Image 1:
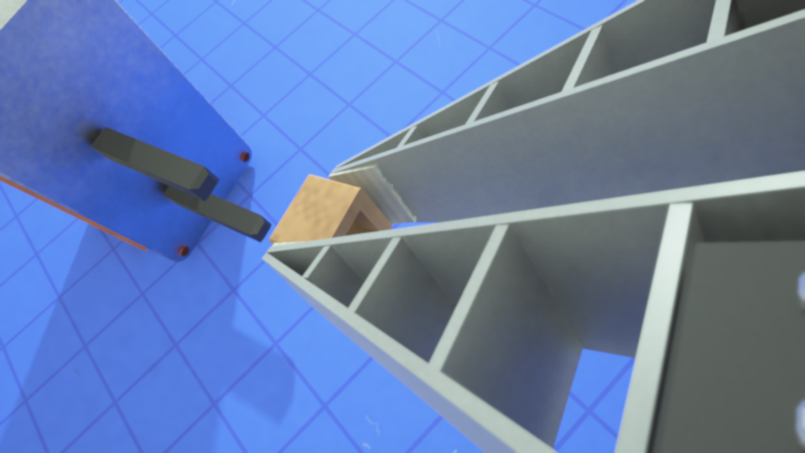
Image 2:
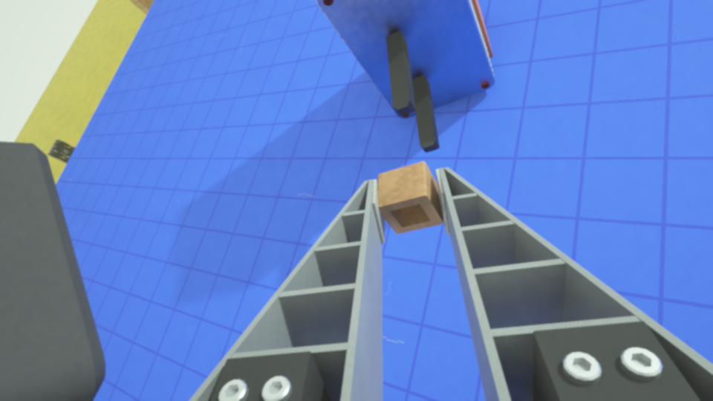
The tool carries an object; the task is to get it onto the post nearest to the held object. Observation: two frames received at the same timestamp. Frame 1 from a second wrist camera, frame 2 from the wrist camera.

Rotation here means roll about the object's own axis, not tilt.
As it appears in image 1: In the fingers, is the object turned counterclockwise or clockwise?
counterclockwise
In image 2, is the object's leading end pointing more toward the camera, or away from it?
away
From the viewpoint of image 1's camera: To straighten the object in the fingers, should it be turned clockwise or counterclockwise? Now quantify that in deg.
15° clockwise
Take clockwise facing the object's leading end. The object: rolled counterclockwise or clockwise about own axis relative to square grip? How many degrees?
15° clockwise
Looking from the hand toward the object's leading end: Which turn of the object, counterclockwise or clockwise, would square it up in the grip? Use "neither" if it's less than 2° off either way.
clockwise
